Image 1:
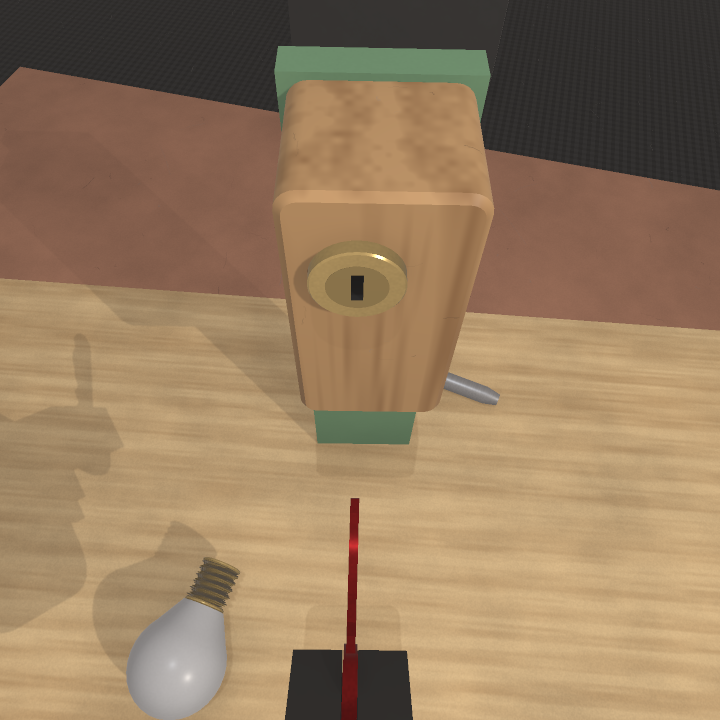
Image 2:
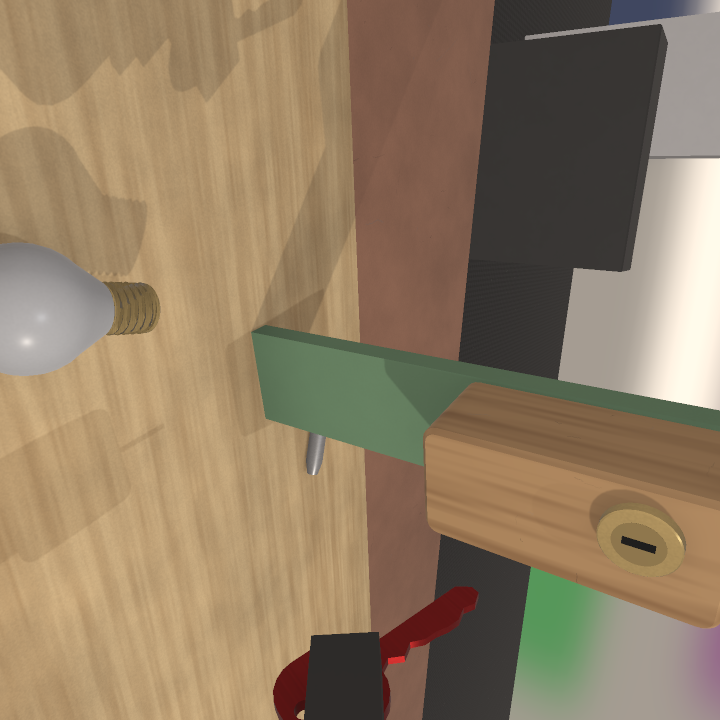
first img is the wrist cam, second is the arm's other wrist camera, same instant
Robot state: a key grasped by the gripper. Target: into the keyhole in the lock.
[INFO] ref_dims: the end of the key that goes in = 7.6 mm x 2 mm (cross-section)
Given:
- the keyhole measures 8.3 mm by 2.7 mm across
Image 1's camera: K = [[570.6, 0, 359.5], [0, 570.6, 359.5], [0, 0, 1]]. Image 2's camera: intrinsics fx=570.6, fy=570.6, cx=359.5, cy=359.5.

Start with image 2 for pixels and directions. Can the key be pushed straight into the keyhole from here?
Not yet. Swing the key's back end 20° to the right and 4° toward the viewer, pivoting on its tip. Shift the key 30 mm to the right and 7 mm toward the viewer. Then guide it straight in.
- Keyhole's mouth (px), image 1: (357, 288)
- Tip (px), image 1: (354, 498)
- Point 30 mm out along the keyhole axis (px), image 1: (355, 417)
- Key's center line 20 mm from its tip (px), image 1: (352, 593)
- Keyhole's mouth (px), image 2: (638, 544)
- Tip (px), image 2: (475, 592)
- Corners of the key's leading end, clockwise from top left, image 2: (471, 586), (478, 592), (478, 598), (471, 592)
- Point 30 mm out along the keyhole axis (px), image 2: (613, 629)
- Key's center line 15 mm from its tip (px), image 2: (429, 625)
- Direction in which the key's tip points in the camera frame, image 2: [0.81, -0.29, 0.52]
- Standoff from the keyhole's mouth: 35 mm
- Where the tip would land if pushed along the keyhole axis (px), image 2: (522, 509)
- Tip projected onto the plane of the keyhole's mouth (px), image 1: (356, 364)
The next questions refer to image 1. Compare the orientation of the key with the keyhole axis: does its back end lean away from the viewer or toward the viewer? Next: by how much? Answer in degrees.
Away, 21°
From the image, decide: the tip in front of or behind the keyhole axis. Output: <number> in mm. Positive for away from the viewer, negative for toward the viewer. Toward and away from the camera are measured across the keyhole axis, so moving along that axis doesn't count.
31
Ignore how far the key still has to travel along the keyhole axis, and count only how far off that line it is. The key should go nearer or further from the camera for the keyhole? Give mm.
Nearer, 31 mm.
